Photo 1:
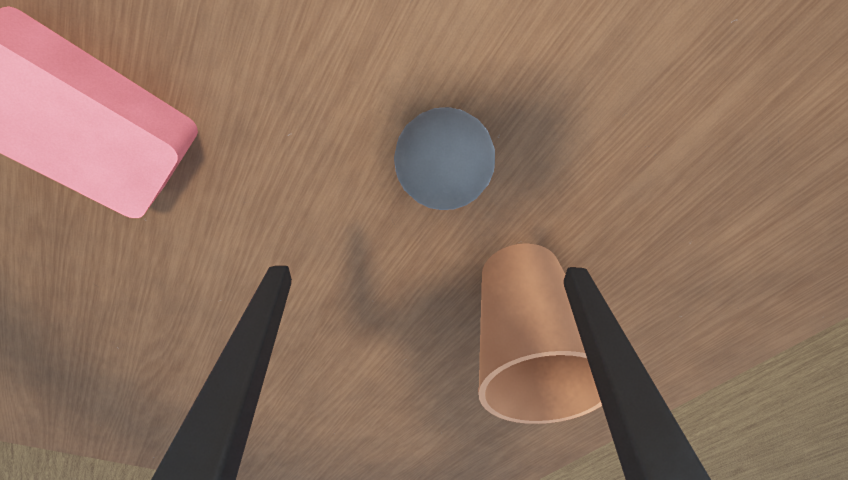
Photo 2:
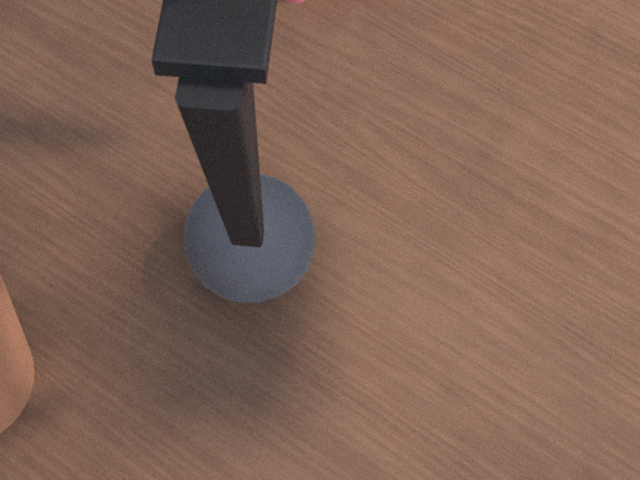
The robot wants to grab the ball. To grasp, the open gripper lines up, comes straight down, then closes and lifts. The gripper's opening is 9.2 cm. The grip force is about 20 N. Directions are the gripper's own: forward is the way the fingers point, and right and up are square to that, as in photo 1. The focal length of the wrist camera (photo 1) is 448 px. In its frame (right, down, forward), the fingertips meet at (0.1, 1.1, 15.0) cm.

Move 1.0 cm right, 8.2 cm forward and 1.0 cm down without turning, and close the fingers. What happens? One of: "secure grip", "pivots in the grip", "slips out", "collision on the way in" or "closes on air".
secure grip

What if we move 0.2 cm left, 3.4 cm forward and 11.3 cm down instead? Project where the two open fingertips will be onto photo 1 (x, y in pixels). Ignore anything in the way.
(336, 370) and (501, 370)

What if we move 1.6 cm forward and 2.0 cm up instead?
(289, 197) and (567, 199)
